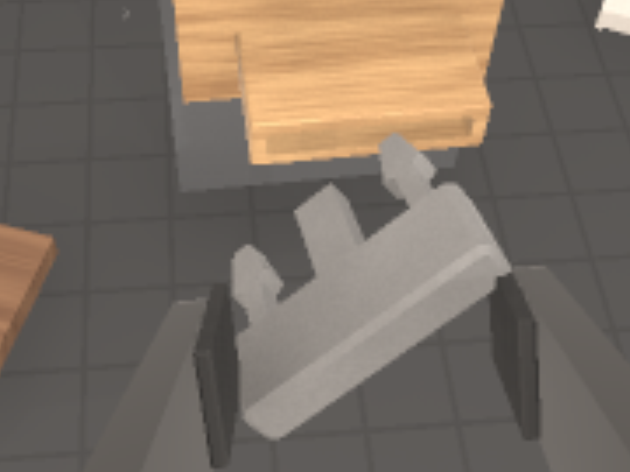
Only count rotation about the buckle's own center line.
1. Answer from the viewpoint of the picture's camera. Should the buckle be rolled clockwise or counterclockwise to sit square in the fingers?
Clockwise
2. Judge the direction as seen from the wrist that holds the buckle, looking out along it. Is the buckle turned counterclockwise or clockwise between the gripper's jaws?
Counterclockwise
